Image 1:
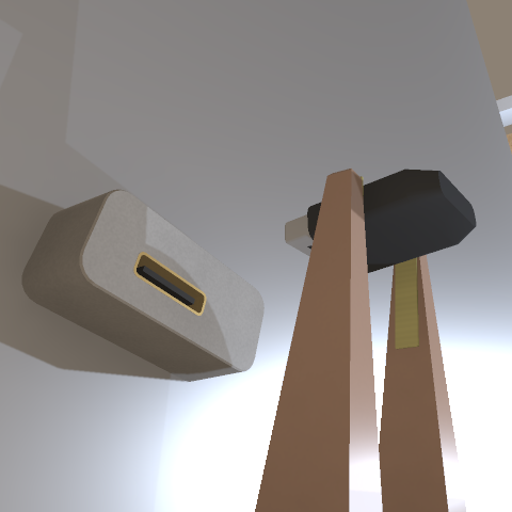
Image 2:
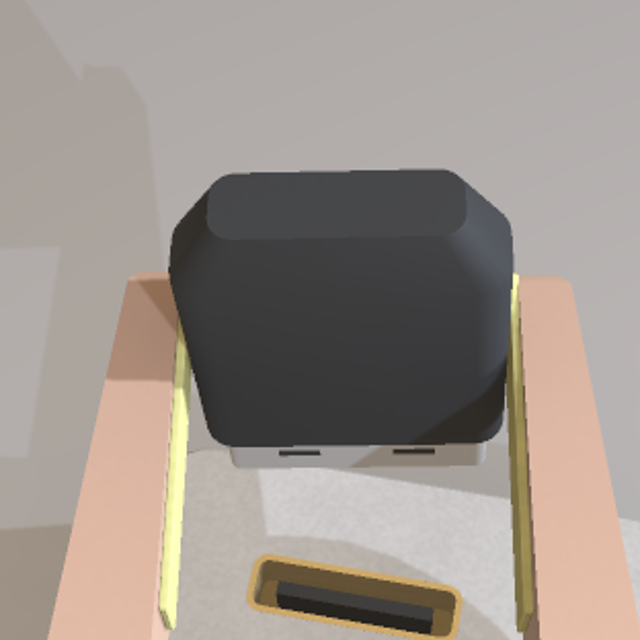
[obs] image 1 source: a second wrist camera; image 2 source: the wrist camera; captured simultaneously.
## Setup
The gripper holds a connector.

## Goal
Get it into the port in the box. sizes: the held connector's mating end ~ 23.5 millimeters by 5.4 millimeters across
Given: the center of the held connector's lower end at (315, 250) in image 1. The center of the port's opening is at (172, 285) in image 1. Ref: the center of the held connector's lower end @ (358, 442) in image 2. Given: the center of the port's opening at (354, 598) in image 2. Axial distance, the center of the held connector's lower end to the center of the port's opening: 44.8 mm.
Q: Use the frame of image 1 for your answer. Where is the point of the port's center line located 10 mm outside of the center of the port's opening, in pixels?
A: (200, 277)

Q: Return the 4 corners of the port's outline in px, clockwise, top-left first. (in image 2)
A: (261, 558), (457, 593), (450, 639), (250, 603)

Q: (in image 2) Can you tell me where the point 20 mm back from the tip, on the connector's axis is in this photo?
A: (347, 327)

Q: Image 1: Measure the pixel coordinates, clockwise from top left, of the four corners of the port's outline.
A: (142, 253), (205, 296), (200, 314), (134, 272)

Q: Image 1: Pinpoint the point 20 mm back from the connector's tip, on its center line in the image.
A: (388, 224)

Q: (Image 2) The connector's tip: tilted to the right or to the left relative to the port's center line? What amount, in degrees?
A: 1 degree right

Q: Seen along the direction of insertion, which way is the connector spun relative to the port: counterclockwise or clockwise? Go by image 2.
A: It's spun counterclockwise.

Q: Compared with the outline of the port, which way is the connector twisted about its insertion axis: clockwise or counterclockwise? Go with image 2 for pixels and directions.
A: It's twisted counterclockwise.

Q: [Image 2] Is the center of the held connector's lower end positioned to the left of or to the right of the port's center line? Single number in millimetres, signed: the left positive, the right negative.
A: -1.2

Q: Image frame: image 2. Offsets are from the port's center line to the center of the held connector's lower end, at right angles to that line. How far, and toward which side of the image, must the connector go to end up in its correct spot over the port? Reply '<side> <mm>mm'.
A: left 1.2mm

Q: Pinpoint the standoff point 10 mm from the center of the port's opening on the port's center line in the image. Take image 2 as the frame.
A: (352, 568)

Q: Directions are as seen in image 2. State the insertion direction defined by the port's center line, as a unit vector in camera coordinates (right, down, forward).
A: [0.02, 0.52, 0.85]

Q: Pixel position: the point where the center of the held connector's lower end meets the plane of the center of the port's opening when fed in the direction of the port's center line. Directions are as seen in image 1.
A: (175, 289)

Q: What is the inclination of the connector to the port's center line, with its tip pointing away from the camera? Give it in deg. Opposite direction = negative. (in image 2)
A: -3

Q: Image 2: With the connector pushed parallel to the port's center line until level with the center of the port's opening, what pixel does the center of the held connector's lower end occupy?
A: (364, 605)

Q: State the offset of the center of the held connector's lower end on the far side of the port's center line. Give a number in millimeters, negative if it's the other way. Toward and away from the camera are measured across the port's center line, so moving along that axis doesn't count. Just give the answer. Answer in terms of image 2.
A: -0.9

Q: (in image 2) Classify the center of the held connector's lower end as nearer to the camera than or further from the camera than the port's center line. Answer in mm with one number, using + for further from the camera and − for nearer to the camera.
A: -0.9

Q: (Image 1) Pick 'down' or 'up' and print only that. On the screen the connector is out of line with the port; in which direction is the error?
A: down
